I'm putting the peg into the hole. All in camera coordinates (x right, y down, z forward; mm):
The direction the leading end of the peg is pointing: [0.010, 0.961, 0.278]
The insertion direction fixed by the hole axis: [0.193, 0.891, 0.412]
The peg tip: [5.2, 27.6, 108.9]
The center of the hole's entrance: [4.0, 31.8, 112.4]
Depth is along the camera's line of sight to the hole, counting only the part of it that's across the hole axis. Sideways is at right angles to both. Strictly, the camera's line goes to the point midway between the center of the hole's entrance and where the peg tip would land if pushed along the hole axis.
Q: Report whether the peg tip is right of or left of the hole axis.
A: right
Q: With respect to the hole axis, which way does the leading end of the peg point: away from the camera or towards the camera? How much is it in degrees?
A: towards, 8°
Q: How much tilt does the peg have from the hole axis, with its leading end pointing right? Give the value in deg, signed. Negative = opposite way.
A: -11
